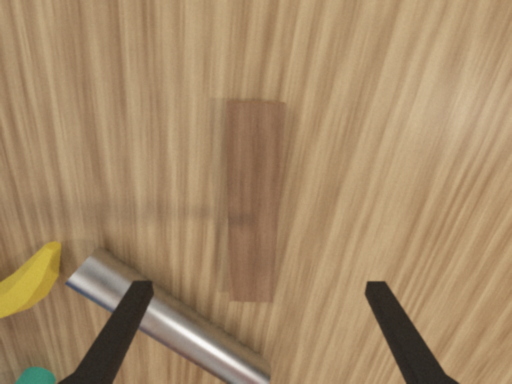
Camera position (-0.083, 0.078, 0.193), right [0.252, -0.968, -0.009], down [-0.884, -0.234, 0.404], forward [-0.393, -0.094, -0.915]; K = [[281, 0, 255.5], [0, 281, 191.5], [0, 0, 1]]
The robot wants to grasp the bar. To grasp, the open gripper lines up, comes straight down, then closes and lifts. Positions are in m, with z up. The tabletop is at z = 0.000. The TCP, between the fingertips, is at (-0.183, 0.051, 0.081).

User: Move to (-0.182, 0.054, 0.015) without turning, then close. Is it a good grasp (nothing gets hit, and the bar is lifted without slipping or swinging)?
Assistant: No.
